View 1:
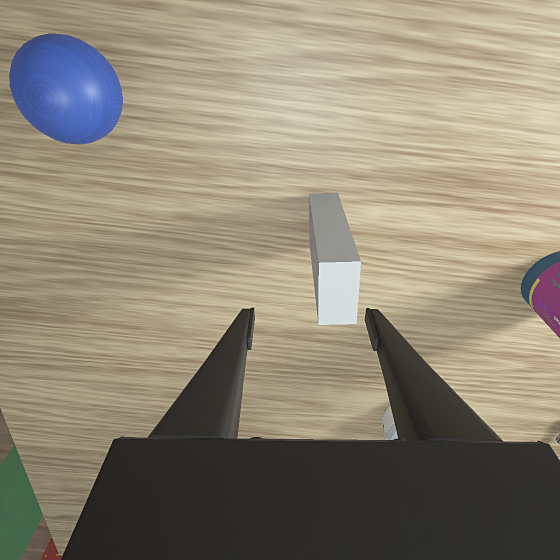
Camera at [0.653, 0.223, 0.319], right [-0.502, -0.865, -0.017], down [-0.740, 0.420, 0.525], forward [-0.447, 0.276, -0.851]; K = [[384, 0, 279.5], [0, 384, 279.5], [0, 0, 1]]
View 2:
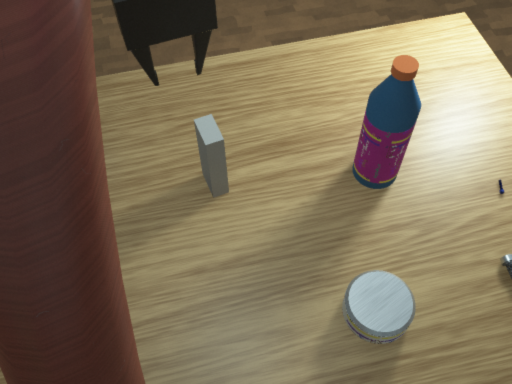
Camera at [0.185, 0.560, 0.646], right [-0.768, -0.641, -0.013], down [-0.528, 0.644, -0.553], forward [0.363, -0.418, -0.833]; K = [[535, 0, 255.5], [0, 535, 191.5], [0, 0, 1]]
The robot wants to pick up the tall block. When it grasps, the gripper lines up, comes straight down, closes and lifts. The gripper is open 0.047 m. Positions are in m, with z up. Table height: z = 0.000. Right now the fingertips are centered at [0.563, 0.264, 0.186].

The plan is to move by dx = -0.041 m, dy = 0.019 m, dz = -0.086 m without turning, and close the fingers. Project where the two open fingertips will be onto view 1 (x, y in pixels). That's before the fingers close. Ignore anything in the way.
[272, 290] and [342, 291]

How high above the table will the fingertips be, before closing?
0.101 m

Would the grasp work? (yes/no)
no
